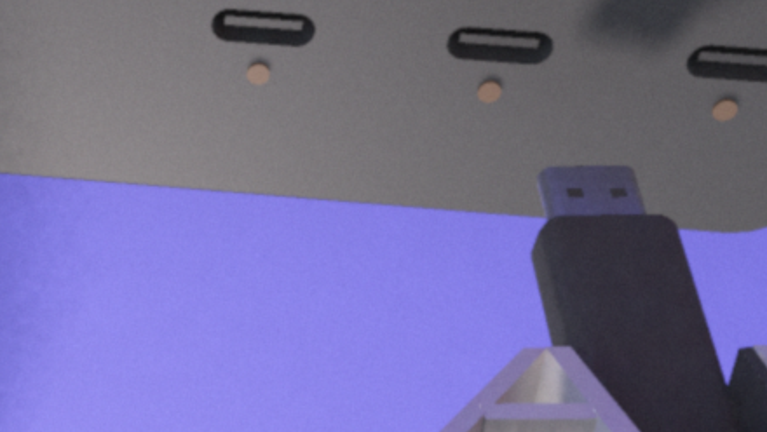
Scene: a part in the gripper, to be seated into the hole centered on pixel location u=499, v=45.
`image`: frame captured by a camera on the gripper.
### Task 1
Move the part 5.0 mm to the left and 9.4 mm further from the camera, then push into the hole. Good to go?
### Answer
No. That move goes the wrong way. Swing the part's back end 3 degrees to the left and 12 degrees nearer to the camera, pivoting on its tip. Move the part 5.0 mm to the left and 9.4 mm nearer to the camera. Then slide it straight in.
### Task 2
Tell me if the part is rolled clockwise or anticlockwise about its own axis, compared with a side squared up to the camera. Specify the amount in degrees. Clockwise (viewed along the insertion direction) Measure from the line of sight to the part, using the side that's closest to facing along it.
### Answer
25 degrees clockwise
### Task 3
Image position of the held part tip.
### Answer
(584, 174)
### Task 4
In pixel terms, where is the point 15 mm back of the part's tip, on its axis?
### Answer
(622, 312)
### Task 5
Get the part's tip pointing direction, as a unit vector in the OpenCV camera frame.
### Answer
[-0.02, -0.83, 0.56]
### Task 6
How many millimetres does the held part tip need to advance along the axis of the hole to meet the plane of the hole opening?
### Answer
7.7 mm
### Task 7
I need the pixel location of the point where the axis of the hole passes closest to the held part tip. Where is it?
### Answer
(507, 95)
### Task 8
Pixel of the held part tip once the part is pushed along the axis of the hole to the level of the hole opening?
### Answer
(574, 122)
